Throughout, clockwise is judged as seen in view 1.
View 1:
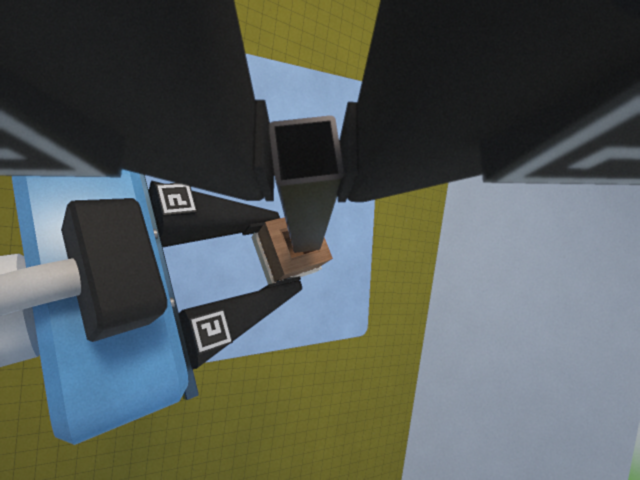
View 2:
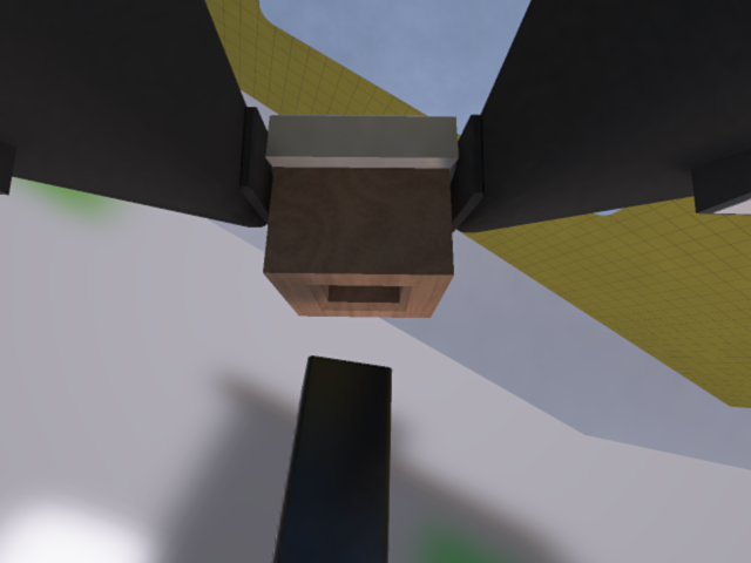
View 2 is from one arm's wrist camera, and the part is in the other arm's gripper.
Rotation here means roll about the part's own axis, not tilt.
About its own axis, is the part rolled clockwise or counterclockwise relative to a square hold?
Counterclockwise
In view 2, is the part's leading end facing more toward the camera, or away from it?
Away
